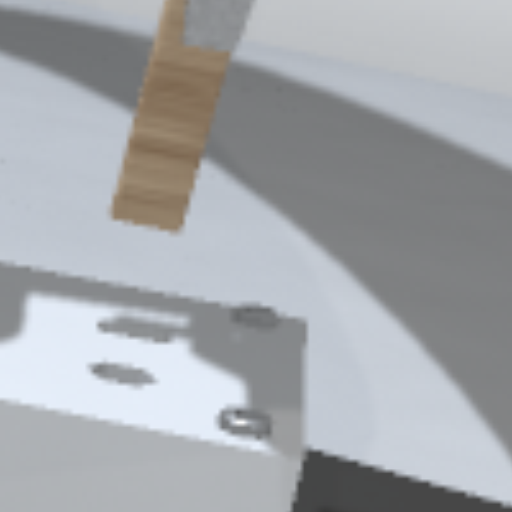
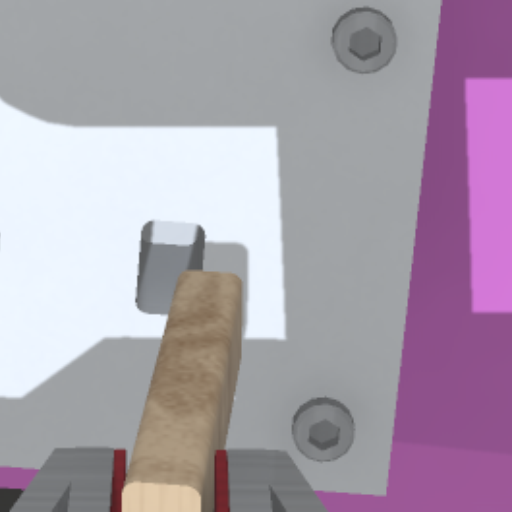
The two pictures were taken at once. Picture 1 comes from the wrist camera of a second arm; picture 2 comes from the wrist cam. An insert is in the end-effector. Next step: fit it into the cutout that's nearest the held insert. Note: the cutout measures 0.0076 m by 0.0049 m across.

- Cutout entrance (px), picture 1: [134, 331]
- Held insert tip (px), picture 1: [145, 218]
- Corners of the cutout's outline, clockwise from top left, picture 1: [100, 318], [172, 332], [170, 344], [95, 330]
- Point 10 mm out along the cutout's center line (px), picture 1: [154, 238]
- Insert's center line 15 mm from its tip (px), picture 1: [183, 78]
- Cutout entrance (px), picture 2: [170, 268]
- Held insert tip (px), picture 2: [209, 319]
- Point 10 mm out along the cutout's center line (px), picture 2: [169, 326]
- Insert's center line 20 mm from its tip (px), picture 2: [175, 472]
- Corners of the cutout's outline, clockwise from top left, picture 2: [142, 219], [206, 224], [198, 317], [134, 312]
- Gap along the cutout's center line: 11 mm
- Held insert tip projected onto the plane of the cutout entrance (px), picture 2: [207, 254]
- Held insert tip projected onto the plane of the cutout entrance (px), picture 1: [123, 322]
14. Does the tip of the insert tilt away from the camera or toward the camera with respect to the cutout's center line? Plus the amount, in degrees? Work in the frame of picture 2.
Toward, 2°
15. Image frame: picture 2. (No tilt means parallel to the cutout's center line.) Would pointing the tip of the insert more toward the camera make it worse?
Yes
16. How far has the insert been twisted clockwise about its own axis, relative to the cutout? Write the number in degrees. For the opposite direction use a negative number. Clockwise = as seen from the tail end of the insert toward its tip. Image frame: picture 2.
-4
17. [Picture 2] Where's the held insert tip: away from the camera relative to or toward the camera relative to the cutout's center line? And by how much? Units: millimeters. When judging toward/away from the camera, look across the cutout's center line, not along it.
Toward, 1 mm
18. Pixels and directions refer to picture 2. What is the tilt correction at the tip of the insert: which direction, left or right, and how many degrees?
Left, 7°
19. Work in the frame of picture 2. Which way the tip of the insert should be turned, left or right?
It should be turned to the left.
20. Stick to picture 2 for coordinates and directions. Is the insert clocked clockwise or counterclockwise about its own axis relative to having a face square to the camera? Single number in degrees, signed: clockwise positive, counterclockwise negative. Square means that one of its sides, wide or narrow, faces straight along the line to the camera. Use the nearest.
-11
